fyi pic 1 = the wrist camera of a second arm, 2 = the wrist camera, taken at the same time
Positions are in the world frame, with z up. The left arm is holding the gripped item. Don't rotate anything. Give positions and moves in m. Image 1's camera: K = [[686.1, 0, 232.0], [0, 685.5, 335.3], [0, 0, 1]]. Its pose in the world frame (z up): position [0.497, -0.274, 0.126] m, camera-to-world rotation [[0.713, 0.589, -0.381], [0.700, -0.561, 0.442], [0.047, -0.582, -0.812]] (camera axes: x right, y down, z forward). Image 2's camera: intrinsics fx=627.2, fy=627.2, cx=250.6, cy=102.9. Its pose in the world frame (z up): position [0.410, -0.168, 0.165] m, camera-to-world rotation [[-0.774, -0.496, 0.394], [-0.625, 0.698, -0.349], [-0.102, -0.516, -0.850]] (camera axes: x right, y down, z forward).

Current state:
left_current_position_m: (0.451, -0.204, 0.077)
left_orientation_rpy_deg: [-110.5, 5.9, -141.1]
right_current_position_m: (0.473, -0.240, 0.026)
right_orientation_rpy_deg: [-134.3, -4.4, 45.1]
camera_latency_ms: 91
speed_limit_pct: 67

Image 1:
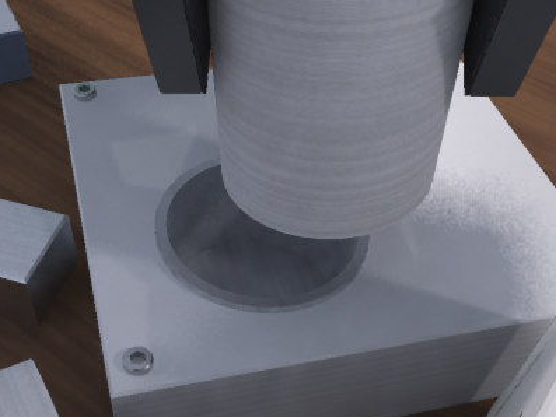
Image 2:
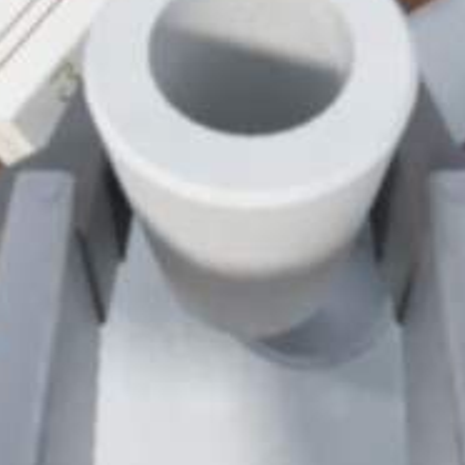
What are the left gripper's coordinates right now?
(0.451, -0.204, 0.077)
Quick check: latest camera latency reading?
91 ms
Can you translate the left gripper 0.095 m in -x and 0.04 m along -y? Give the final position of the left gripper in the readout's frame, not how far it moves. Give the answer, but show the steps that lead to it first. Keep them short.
Now at (0.451, -0.204, 0.077)
Move by (-0.095, -0.040, 0.000)
x: 0.451 - 0.095 = 0.356
y: -0.204 - 0.040 = -0.244
z: 0.077 + 0.000 = 0.077
Answer: (0.356, -0.244, 0.077)
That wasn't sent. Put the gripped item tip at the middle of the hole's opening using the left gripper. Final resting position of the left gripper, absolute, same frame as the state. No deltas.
(0.443, -0.210, 0.061)
